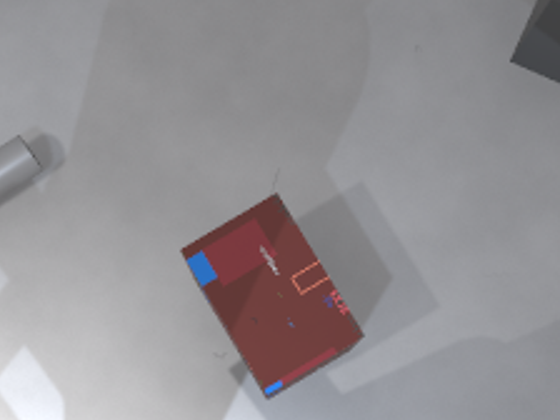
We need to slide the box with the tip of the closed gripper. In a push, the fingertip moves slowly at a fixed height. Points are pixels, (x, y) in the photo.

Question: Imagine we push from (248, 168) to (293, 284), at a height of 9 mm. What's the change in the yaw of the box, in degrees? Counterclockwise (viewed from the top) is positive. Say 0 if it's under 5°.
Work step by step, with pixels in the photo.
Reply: In the photo, it goes mostly down.
The center of mass is at (271, 305). Projected to the push's height, it's at (271, 312).
The push's line passes right of the center of mass.
Pushing down, right of the center of mass, turns it clockwise.
Answer: -30
